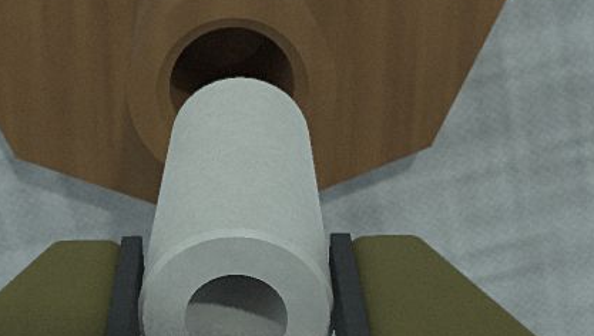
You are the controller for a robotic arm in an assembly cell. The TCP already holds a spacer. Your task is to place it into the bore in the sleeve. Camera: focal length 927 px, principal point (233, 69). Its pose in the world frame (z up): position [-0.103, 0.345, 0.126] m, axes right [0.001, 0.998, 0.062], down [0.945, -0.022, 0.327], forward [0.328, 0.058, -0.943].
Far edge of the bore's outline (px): (242, 148)
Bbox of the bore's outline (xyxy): [169, 31, 295, 149]
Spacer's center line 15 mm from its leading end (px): (238, 227)

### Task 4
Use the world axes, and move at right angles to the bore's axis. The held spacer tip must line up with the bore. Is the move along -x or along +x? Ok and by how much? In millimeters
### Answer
1 mm -x

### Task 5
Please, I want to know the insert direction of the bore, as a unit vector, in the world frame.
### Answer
[0.00, 0.00, -1.00]
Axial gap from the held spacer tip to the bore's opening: 10 mm
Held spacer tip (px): (240, 142)
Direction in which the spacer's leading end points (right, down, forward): [0.02, -0.33, 0.94]
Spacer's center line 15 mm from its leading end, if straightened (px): (254, 225)

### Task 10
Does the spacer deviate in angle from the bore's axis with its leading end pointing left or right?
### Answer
Right

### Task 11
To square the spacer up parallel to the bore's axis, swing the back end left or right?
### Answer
Right

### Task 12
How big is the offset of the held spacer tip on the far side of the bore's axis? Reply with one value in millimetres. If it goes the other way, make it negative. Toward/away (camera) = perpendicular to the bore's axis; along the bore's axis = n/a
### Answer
1

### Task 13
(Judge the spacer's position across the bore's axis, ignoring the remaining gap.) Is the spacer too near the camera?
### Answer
No
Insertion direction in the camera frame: [-0.06, -0.33, 0.94]
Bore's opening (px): (232, 91)
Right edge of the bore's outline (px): (295, 80)

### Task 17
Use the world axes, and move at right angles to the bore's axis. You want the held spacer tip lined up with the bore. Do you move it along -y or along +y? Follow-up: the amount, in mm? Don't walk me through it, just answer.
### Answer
0 mm

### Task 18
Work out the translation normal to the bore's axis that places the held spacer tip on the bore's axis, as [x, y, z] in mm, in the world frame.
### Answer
[-1.2, 0.0, 0.0]
